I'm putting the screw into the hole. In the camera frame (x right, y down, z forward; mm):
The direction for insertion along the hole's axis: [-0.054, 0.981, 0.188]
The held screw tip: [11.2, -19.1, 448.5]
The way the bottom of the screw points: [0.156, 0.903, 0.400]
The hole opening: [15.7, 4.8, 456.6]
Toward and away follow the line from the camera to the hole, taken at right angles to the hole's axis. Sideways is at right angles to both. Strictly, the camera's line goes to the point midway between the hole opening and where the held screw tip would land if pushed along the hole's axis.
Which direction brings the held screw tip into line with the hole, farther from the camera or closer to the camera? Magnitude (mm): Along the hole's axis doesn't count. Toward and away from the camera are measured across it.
4 mm farther
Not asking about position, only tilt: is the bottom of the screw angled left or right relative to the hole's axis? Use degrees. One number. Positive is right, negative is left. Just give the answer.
11
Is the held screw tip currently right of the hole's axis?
No
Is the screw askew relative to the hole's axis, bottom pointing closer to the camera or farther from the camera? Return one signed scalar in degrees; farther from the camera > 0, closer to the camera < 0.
14
